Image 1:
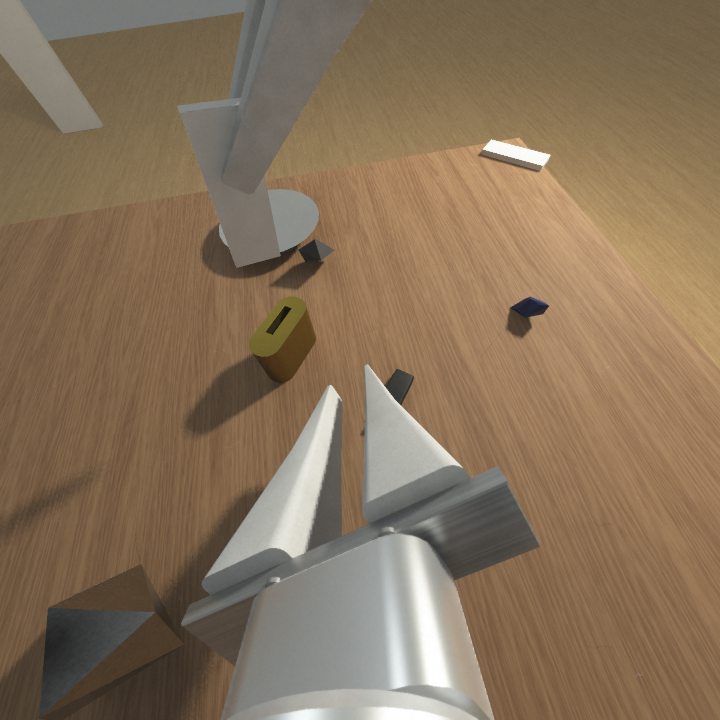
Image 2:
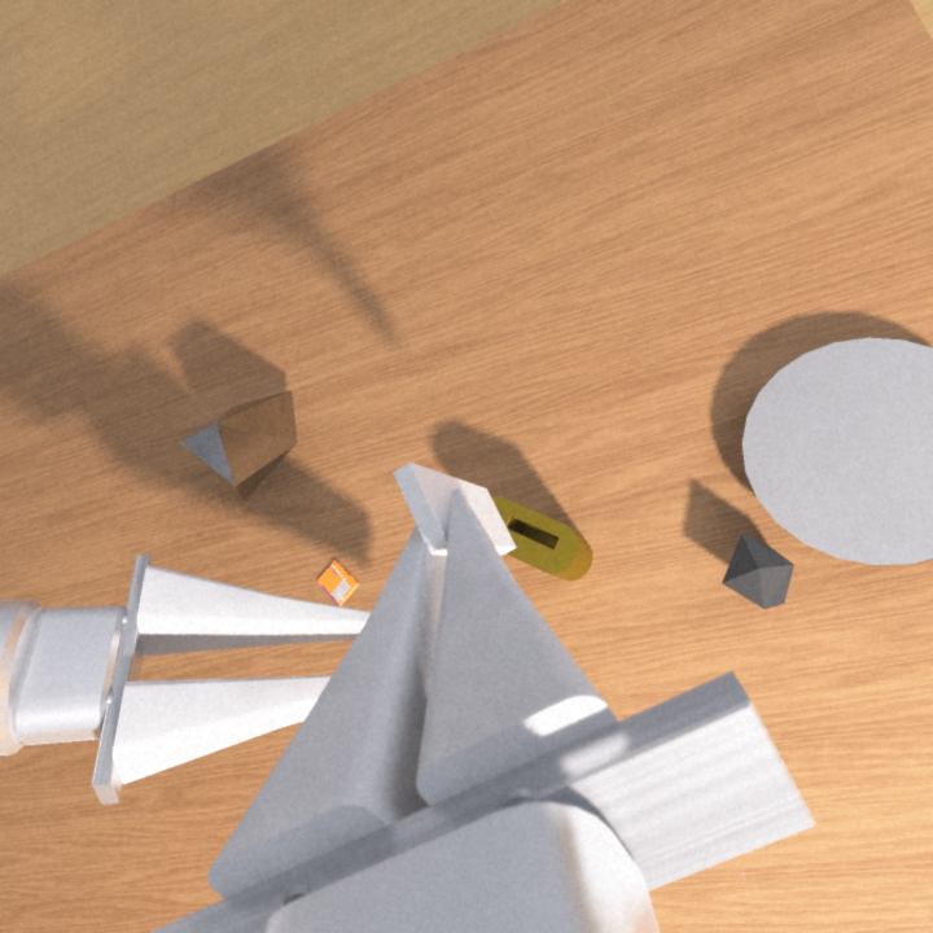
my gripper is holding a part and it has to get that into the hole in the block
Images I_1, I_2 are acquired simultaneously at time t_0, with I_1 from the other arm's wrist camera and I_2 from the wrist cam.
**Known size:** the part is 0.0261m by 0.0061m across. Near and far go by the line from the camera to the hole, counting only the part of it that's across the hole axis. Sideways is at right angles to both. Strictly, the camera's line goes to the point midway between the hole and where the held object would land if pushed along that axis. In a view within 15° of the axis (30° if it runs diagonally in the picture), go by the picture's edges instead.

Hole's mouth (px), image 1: (278, 319)
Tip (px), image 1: (257, 258)
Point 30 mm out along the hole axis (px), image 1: (265, 292)
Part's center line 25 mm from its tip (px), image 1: (246, 220)
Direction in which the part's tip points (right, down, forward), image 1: [-0.06, 0.51, 0.86]
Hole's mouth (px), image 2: (532, 532)
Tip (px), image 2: (494, 521)
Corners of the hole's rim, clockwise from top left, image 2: (511, 515), (559, 537), (553, 549), (505, 527)
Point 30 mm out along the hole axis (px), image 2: (515, 522)
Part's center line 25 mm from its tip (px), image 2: (475, 517)
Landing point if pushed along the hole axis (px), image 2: (532, 541)
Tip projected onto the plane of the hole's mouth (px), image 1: (284, 319)
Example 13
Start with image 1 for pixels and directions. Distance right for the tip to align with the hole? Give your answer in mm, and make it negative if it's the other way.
-4
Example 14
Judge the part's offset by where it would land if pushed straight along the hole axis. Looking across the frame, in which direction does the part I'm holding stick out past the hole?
To the right.
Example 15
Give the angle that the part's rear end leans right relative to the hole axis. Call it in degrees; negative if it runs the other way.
7
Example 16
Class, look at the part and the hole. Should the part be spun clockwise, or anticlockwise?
anticlockwise
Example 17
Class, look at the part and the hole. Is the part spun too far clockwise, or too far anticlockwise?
clockwise
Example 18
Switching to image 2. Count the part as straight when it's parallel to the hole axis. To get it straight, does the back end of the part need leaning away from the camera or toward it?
Away from the camera
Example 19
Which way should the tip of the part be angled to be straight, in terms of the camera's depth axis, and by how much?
Toward the camera, 5°
